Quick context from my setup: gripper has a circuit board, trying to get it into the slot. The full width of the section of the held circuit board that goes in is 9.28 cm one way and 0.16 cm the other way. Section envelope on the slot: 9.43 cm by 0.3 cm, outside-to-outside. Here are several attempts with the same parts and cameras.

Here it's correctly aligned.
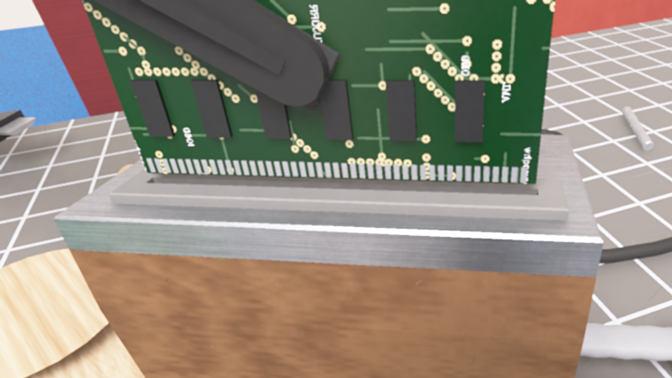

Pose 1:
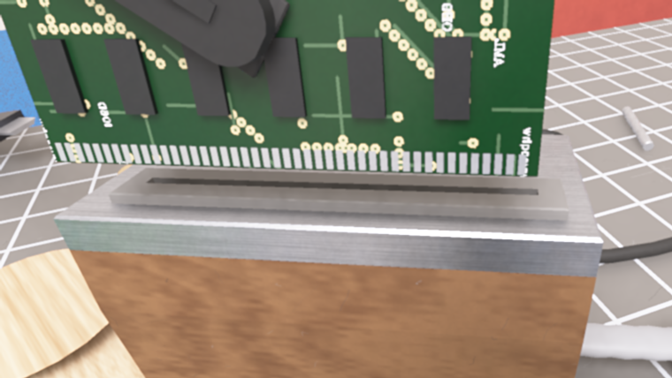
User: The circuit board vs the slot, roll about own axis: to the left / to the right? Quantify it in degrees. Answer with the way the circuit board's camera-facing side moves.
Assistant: 0 degrees
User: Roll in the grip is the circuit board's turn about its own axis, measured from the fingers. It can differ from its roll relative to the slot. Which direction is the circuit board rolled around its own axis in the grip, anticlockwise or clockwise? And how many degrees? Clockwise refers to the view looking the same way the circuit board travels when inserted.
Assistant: 0 degrees
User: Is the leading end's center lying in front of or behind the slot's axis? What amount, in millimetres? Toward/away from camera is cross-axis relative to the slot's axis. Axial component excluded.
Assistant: 18 mm in front
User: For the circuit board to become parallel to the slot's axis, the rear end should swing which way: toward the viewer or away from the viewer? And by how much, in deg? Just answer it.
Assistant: 5 degrees toward
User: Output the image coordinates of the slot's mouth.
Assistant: (333, 185)
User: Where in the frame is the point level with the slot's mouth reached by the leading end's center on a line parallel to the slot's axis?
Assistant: (295, 230)

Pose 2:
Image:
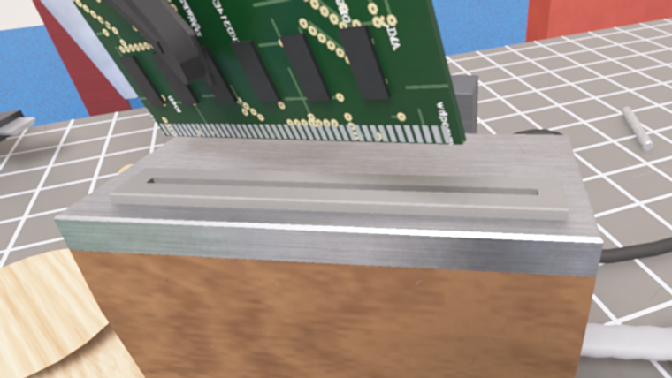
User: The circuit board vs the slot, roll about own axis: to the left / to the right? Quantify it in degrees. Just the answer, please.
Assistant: 22 degrees left
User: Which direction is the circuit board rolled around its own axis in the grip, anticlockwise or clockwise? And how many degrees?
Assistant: 23 degrees anticlockwise
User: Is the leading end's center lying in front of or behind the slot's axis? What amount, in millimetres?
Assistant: 6 mm behind
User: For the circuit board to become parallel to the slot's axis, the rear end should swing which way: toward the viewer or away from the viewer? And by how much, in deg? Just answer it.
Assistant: 3 degrees away
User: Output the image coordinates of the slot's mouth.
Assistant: (333, 185)
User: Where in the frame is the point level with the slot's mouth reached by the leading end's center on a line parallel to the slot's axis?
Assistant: (292, 180)
